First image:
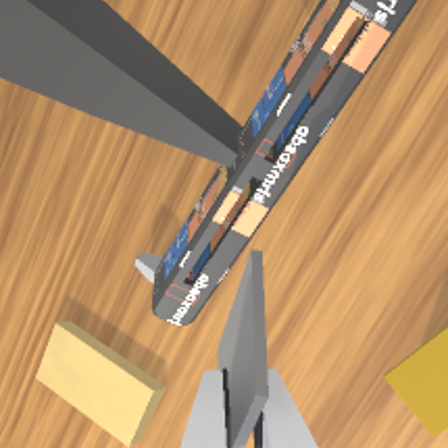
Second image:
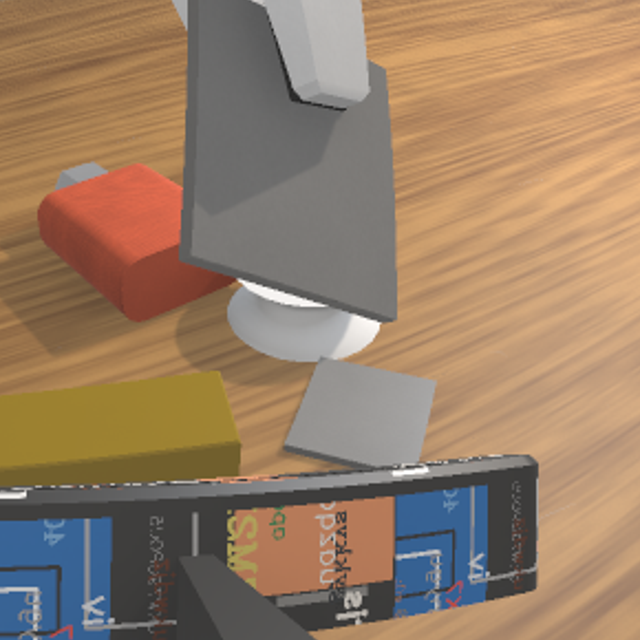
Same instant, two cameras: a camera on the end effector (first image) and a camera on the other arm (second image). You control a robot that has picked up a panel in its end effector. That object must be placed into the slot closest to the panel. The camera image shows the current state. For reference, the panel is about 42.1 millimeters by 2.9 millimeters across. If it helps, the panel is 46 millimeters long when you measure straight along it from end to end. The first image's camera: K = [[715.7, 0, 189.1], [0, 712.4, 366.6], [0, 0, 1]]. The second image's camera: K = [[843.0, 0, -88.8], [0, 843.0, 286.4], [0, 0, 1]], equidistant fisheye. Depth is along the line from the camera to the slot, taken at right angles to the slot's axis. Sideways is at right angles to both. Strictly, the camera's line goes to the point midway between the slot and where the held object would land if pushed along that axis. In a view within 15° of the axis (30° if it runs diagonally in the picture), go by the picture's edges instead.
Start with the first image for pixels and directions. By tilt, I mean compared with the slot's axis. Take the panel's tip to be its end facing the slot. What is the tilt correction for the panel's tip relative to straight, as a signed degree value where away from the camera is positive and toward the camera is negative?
+10°

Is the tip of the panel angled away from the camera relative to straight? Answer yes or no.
no

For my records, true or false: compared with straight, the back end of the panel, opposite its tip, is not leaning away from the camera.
False

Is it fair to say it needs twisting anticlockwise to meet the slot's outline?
No

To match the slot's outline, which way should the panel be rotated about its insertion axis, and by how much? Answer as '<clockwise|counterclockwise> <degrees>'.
clockwise 17

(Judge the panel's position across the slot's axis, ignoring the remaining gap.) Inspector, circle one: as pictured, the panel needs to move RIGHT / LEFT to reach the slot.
Left

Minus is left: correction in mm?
-4 mm

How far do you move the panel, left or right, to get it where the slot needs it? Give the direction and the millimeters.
4 mm left

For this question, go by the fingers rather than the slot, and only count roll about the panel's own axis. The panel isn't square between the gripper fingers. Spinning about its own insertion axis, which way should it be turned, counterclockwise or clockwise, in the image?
counterclockwise

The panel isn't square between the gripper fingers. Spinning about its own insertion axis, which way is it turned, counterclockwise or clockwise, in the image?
clockwise

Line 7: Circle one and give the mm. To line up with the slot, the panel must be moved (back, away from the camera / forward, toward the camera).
Forward, toward the camera, 6 mm
